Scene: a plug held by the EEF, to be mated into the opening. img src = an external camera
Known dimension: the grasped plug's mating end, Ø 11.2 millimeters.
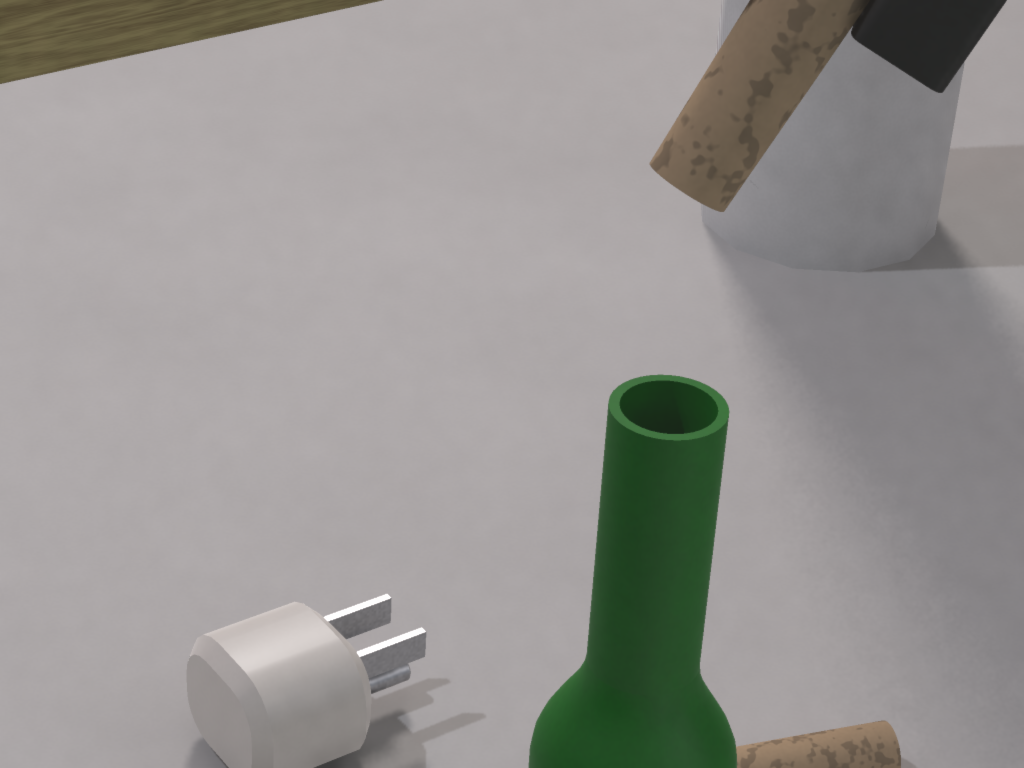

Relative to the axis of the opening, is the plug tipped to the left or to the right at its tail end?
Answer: right
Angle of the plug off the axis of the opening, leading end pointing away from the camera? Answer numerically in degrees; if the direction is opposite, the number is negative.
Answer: -18
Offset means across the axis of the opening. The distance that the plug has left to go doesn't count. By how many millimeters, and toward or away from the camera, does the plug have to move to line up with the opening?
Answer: 1 mm away from the camera.
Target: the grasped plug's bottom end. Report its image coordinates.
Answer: [686, 187]
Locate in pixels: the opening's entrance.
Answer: [668, 406]
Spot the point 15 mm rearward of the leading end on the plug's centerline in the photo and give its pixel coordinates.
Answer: [758, 78]
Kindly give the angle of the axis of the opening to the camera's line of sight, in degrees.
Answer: 58
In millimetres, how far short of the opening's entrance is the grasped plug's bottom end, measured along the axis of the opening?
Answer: 31 mm
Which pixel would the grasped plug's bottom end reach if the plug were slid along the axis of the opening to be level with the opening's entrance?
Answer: [664, 409]
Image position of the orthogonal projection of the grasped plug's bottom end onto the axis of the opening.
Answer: [691, 184]
